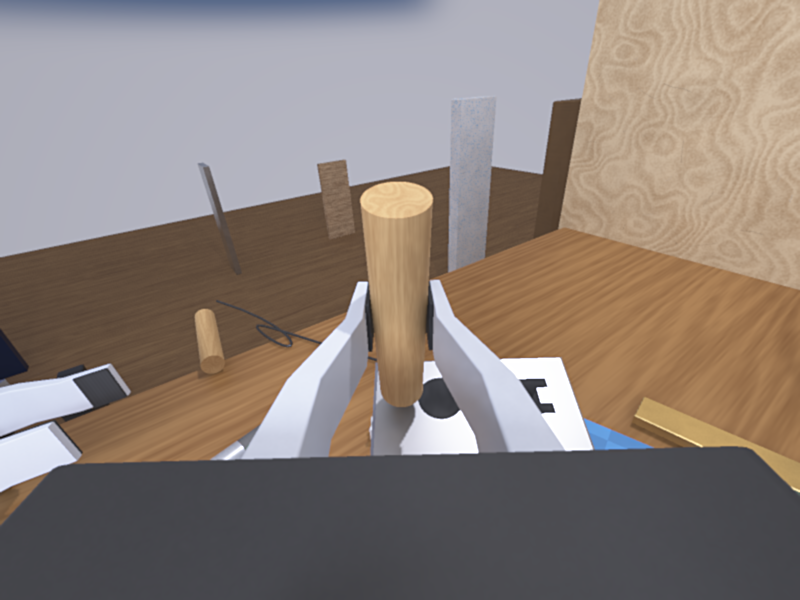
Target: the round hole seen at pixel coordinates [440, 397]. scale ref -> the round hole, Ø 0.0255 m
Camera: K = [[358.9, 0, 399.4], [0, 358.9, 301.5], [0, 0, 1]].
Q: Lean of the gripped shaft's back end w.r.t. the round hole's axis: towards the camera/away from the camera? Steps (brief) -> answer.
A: Tip at (401, 387)
50 mm back along its center line: (399, 325)
If it were straight, that would be at (395, 328)
The difference has a component of 3.0 px away from the camera
At about 1.82 px/mm, that's 3.0 / 1.82 = 1.6 mm
Its back end leans asin(1.6 / 50) = 2° that way, so its tip points towards the camera
Answer: Away
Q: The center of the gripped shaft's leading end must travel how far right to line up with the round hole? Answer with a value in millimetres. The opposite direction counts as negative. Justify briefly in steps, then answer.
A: Tip at (401, 387), round hole at (440, 397)
Gap along the axis ≈ 14.0 mm
Pushed straight in, it lands at (402, 400)
Its miss has a component of 37.8 px left
Scale that way ≈ 1.8 px/mm
Offset = 37.8 / 1.8 = 21.0 mm
Answer: 21.0
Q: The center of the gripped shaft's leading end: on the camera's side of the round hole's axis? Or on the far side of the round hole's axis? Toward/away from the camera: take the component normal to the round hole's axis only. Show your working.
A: Tip at (401, 387), round hole at (440, 397)
Gap along the axis ≈ 14.0 mm
Pushed straight in, it lands at (402, 400)
Its miss has a component of 2.6 px towards the camera
Scale that way ≈ 1.64 px/mm
Offset = 2.6 / 1.64 = 1.6 mm
Answer: Camera's side
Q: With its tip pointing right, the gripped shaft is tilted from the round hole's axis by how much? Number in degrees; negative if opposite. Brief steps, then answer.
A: Tip at (401, 387)
50 mm back along its center line: (399, 325)
If it were straight, that would be at (395, 328)
The difference has a component of 4.4 px right
At about 2.33 px/mm, that's 4.4 / 2.33 = 1.9 mm
Its back end leans asin(1.9 / 50) = 2° that way, so its tip points left
Answer: -2
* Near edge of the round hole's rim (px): (441, 419)
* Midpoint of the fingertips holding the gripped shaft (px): (399, 303)
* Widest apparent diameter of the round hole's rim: 46 px
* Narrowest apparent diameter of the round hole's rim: 41 px
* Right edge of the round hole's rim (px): (463, 397)
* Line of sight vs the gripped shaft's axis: 32°
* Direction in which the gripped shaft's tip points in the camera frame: [0.02, 0.71, 0.71]
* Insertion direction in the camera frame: [0.06, 0.68, 0.73]
